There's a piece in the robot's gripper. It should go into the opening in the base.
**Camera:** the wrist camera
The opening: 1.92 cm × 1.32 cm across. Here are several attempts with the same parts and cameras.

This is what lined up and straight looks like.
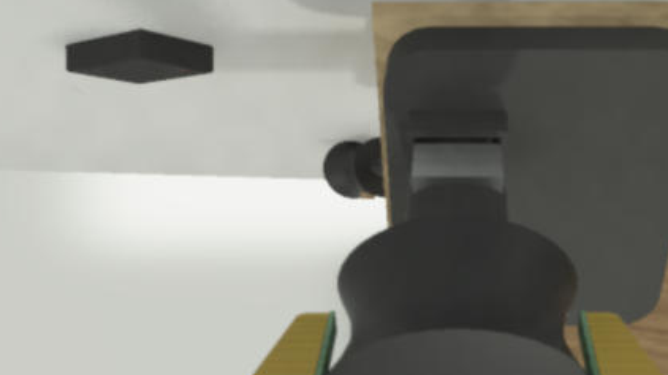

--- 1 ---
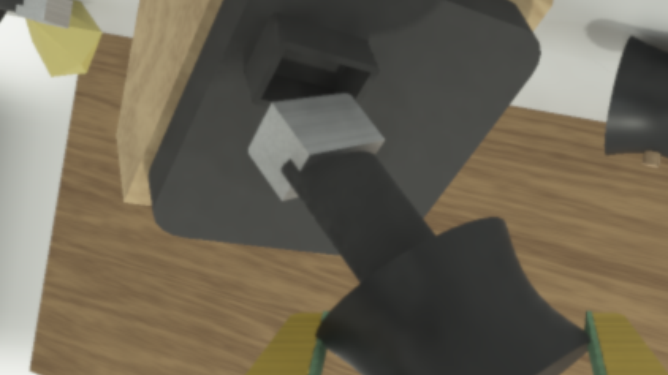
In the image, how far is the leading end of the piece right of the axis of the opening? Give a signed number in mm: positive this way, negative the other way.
-5.6

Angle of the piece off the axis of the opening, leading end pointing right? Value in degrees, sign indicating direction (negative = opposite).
-17

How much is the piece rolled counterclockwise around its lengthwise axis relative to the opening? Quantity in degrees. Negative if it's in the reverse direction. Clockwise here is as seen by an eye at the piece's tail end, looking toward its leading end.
3

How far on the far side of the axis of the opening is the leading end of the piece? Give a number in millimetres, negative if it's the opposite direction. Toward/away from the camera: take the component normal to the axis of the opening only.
-4.2

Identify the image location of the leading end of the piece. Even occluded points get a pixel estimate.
[298, 120]

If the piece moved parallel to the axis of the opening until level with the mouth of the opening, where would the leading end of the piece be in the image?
[285, 78]

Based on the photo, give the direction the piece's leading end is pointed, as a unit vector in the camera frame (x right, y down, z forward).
[-0.59, -0.77, 0.26]

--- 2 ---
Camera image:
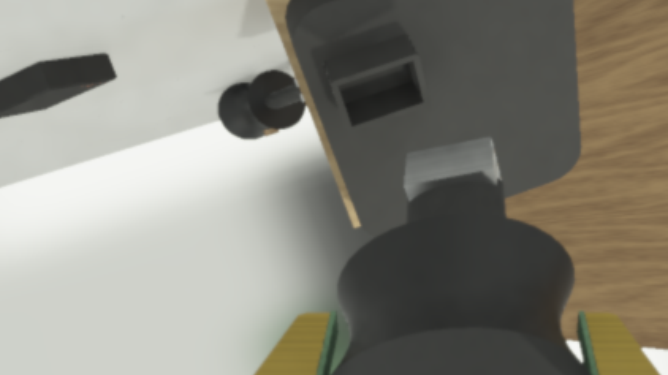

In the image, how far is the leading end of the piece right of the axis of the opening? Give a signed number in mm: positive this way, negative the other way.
8.6

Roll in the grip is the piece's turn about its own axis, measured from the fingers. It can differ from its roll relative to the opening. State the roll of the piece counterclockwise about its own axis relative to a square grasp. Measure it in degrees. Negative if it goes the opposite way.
13

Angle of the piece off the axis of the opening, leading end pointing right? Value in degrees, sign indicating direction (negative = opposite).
15

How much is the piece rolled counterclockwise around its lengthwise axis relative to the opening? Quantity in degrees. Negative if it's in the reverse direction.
2

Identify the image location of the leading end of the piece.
[455, 167]

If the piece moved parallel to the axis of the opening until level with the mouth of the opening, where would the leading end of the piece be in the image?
[415, 84]

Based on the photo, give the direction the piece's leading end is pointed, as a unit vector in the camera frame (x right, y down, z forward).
[0.00, -0.64, 0.77]

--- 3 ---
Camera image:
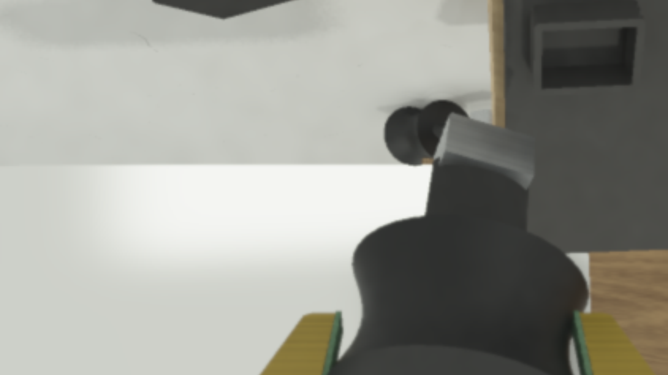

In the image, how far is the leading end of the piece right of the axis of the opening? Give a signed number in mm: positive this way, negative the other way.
-24.4

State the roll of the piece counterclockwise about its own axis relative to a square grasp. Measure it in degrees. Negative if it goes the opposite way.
-17

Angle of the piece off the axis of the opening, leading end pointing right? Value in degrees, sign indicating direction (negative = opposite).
6

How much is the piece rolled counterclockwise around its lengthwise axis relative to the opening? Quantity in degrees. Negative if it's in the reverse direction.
-20

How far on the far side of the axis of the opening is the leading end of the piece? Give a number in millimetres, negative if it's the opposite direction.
13.7

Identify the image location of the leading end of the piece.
[483, 145]

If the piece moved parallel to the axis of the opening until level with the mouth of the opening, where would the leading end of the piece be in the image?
[483, 133]

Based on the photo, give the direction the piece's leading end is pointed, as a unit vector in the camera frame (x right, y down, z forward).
[0.08, -0.72, 0.68]

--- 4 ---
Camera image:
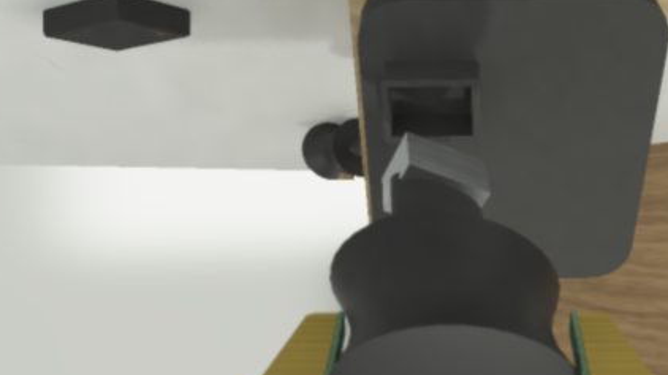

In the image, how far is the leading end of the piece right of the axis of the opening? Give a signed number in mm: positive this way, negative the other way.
0.2

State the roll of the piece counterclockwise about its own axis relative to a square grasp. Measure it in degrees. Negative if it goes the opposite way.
-27

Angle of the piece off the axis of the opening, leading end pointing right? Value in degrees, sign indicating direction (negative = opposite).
-4

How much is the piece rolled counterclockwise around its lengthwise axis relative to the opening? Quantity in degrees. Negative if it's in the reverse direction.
-27

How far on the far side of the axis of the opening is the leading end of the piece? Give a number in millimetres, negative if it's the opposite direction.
6.2

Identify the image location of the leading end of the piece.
[432, 167]

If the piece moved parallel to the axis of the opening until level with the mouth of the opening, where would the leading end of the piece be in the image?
[432, 135]

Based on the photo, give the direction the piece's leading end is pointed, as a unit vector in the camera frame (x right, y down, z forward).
[-0.09, -0.64, 0.77]

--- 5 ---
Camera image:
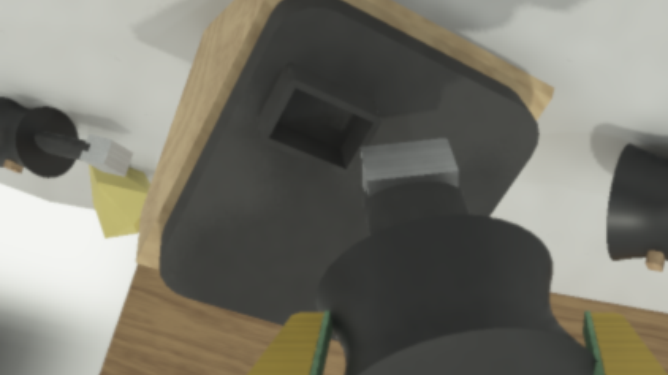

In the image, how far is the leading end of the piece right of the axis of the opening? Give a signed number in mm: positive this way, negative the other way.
14.9

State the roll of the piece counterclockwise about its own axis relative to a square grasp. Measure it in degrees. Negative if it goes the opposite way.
-1

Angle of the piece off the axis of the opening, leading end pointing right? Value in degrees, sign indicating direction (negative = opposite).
4

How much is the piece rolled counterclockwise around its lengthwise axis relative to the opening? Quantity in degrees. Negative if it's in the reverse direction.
33

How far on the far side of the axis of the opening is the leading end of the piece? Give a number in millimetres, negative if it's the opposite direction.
9.4

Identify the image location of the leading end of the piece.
[404, 165]

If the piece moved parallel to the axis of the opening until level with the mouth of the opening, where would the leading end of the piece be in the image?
[396, 145]

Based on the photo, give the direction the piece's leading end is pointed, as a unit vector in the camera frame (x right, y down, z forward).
[-0.20, -0.64, 0.74]
